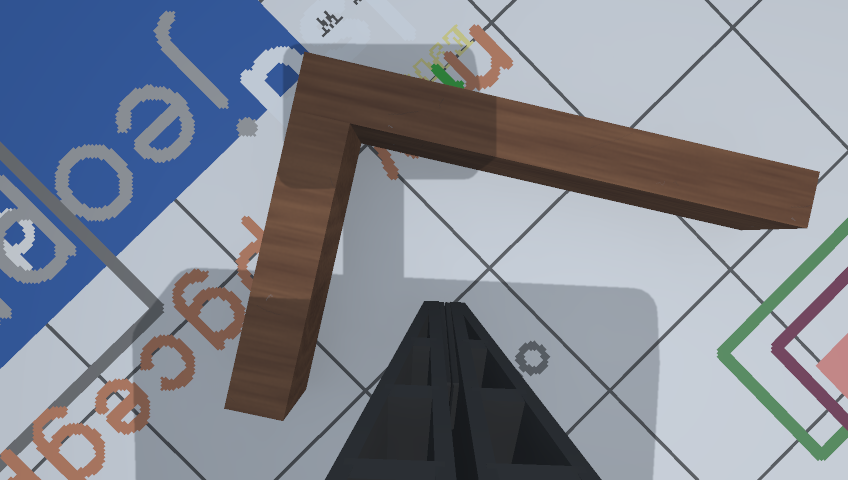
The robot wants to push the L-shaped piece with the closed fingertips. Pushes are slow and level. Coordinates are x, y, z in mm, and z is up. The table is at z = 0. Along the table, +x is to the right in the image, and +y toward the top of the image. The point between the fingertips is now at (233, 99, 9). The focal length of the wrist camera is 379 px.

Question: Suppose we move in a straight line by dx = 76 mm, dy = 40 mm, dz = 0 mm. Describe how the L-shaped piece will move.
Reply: It slides, and turns counterclockwise by about 10° (seen from above).

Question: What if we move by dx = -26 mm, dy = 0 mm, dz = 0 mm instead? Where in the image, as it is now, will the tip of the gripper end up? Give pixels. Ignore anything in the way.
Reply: (343, 321)
